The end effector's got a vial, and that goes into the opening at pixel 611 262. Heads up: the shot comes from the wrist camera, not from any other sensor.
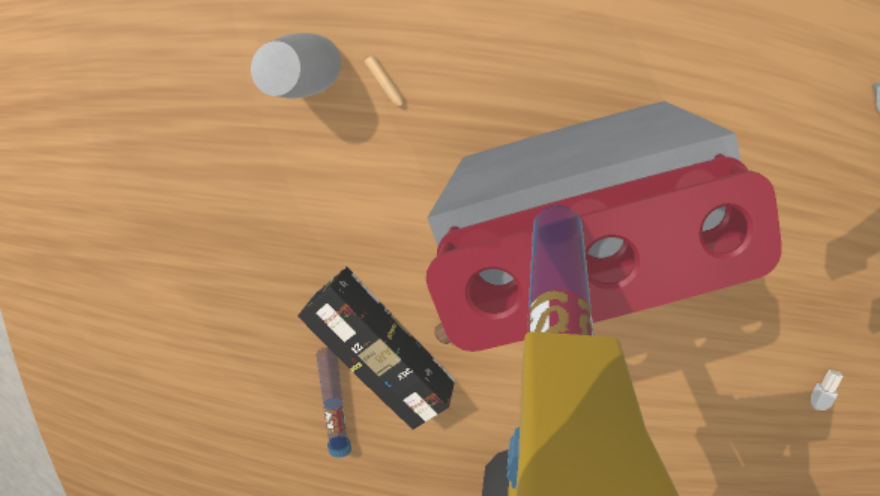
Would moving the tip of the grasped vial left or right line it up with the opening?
right

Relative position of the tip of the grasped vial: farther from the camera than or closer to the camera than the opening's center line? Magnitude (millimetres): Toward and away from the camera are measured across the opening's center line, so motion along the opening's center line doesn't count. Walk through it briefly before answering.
Tip at [557, 226], opening at [611, 262]
Gap along the axis ≈ 2.4 mm
Pushed straight in, it lands at [557, 223]
Its miss has a component of 50.9 px closer to the camera
Scale that way ≈ 2.9 px/mm
Offset = 50.9 / 2.9 = 17.6 mm
So: 17.6 mm closer

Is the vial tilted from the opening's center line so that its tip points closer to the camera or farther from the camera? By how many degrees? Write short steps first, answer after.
Tip at [557, 226]
50 mm back along its center line: [559, 324]
If it were straight, that would be at [566, 294]
The difference has a component of 29.3 px farther from the camera
At about 3.8 px/mm, that's 29.3 / 3.8 = 7.7 mm
Its tail end leans asin(7.7 / 50) = 9° that way, so its tip points closer to the camera
So: 9° closer

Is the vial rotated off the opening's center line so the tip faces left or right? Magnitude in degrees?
4° right

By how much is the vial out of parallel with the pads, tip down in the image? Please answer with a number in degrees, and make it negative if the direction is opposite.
-8
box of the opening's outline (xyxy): [586, 238, 635, 285]
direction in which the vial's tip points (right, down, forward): [0.10, -0.54, 0.84]
